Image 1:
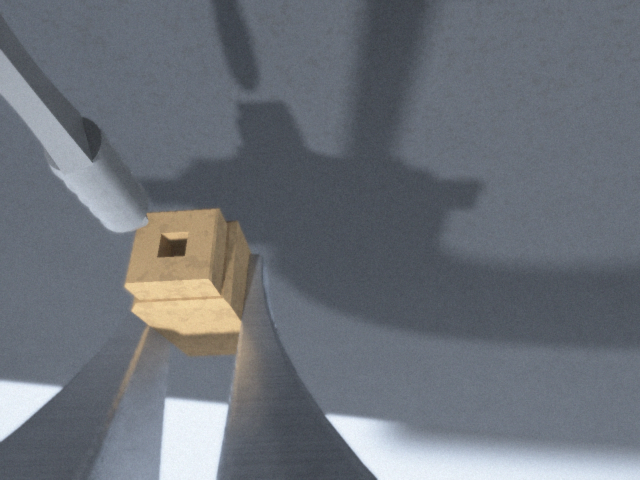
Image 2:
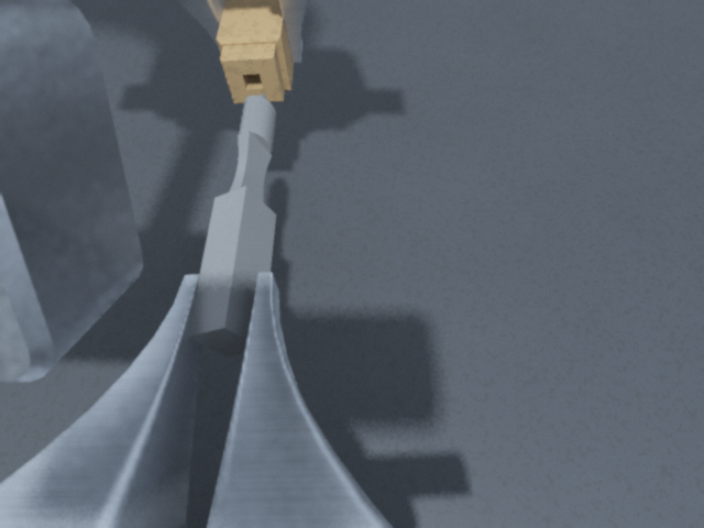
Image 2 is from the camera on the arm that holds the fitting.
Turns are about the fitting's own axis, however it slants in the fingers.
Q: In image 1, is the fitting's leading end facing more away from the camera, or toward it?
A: away
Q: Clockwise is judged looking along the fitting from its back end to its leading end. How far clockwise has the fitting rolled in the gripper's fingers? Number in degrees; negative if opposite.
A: -24
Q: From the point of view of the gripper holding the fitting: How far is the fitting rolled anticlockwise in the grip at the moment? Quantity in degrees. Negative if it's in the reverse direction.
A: 24
